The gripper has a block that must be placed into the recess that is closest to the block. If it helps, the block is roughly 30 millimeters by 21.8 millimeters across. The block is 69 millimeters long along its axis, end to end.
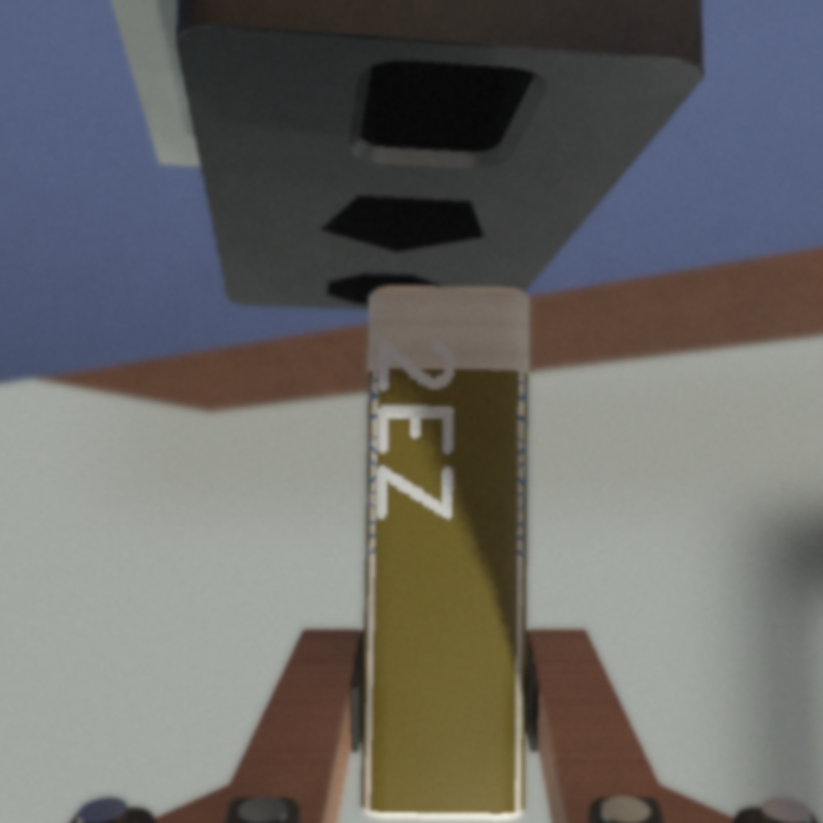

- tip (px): (449, 311)
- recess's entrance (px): (441, 120)
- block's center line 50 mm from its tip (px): (444, 654)
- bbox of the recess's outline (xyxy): [358, 64, 540, 165]
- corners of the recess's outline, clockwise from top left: (374, 64), (540, 76), (495, 165), (358, 157)
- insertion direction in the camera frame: [-0.01, -0.99, 0.10]
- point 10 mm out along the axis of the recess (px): (442, 182)
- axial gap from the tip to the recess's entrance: 32 mm
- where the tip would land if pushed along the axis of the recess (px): (447, 103)
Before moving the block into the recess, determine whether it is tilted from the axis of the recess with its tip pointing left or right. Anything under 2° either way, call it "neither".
neither
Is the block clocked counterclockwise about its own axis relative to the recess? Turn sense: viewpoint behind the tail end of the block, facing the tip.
yes
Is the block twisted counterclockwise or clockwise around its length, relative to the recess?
counterclockwise
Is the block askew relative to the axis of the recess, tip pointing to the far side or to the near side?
near side
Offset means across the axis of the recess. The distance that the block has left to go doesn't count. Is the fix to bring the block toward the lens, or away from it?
Away from the lens, 6 mm.
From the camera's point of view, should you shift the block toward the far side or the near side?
The far side
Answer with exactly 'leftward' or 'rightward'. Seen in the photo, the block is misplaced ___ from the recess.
rightward
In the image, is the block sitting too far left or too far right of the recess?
Right
